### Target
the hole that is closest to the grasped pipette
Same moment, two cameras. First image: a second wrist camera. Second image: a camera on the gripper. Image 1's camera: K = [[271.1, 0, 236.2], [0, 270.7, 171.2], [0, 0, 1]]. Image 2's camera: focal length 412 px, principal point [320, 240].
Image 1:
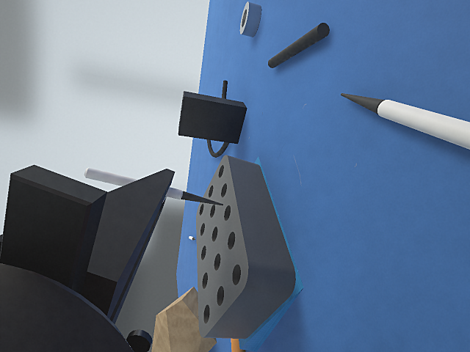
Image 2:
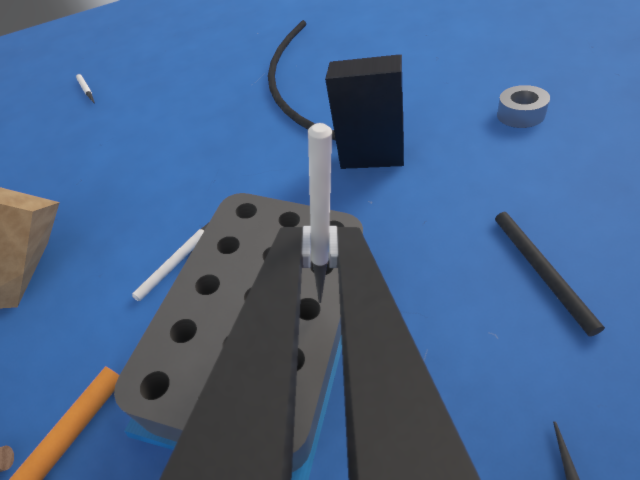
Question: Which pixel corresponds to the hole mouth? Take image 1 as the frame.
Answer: [227, 213]
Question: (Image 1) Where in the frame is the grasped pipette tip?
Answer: [222, 204]
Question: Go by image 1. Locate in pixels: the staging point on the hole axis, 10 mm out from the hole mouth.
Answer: [212, 209]
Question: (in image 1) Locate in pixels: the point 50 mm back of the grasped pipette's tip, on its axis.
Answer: [137, 184]
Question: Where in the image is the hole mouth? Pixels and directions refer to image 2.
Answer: [307, 308]
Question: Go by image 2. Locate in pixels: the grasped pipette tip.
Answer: [320, 302]
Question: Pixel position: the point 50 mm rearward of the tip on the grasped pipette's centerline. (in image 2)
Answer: [319, 207]
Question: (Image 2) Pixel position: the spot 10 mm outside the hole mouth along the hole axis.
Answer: [307, 295]
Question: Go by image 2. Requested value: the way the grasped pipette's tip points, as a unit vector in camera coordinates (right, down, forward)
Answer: [0.00, 0.65, 0.76]
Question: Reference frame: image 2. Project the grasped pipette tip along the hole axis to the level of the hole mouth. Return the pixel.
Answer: [320, 308]
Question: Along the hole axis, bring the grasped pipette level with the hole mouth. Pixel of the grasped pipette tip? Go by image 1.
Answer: [229, 206]
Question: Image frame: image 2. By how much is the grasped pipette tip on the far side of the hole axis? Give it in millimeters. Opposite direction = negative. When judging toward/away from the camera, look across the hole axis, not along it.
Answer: 0.1
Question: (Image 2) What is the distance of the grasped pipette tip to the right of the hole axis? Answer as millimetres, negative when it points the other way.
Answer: 4.7
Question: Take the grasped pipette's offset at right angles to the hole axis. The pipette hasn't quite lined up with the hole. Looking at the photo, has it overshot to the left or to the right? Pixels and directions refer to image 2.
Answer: It has overshot to the right.
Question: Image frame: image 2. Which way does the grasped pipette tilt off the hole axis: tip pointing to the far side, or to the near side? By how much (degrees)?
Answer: near side, 1°
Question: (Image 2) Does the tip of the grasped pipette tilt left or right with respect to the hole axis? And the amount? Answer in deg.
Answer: 0°
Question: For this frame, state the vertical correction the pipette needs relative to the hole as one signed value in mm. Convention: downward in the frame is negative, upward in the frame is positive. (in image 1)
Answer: -4.3 mm
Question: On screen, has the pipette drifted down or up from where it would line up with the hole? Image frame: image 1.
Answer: Up
